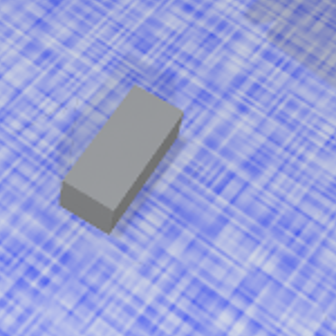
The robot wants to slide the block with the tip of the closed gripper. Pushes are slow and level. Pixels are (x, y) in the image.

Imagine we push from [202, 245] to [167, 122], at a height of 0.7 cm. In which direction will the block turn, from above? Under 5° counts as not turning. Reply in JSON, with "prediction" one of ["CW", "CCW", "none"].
{"prediction": "CCW"}

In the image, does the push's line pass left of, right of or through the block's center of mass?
Right of it

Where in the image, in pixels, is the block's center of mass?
[122, 158]
